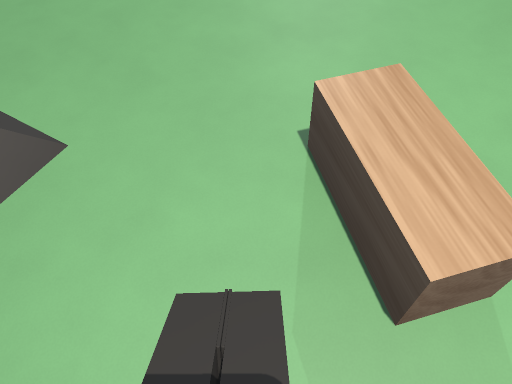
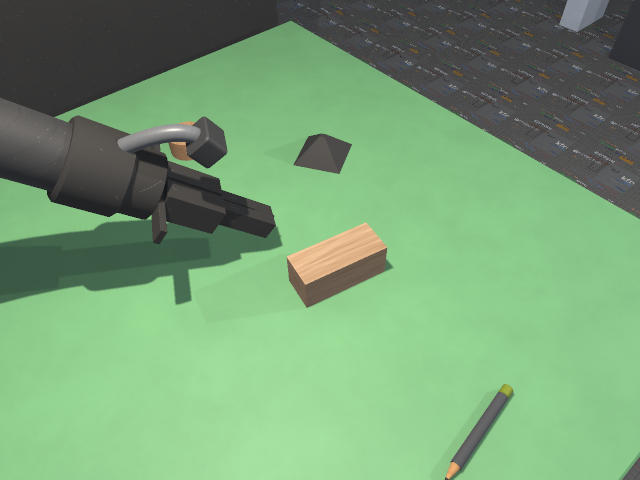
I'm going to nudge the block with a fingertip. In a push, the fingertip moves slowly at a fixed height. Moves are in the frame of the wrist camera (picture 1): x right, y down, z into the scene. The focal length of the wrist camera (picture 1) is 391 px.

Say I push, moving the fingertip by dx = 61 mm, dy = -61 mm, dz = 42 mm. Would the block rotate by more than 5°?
Yes.

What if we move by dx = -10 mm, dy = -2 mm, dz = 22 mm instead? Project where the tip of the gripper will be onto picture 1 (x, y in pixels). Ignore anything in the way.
(203, 293)

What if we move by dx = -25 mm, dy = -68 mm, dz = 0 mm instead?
(140, 71)
